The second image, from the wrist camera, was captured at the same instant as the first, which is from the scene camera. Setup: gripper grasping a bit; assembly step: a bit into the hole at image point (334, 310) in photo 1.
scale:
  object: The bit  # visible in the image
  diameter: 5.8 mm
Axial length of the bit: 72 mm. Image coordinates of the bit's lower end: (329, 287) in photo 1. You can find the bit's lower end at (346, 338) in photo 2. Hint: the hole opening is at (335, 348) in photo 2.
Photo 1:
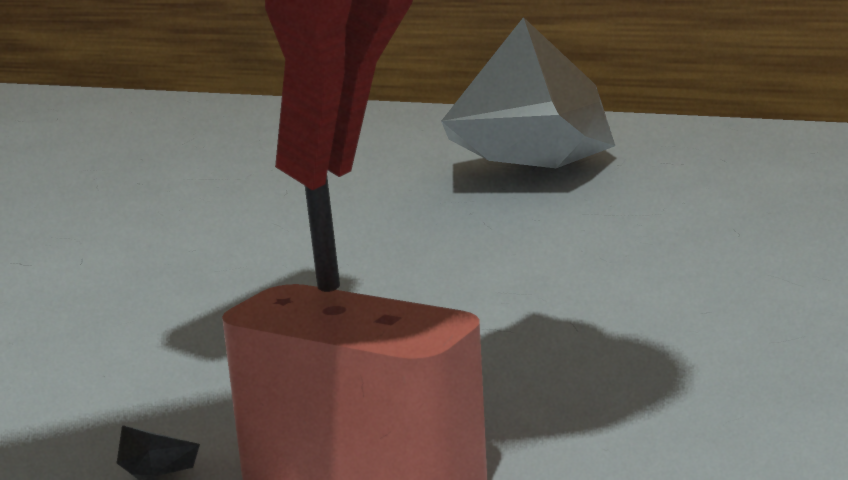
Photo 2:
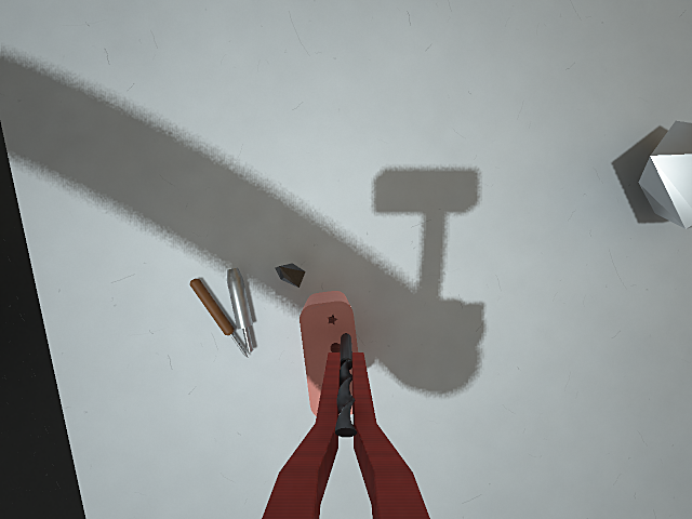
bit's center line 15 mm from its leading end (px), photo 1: (322, 233)
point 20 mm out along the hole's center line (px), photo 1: (327, 234)
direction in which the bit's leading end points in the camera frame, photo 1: [0.08, 0.92, 0.39]
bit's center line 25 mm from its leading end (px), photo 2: (346, 357)
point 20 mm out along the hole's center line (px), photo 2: (337, 363)
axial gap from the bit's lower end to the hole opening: 2.9 mm
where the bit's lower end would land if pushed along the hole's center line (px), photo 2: (345, 336)
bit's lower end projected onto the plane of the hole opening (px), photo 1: (329, 298)
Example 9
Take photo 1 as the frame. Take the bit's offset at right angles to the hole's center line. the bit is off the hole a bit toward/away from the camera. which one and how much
away, 8.4 mm
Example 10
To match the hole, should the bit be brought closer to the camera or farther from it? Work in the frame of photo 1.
Closer
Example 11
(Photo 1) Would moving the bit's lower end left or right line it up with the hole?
right
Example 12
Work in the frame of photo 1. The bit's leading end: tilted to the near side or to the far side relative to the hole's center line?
far side
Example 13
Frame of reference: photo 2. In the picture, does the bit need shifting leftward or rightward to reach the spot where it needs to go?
It needs shifting leftward.
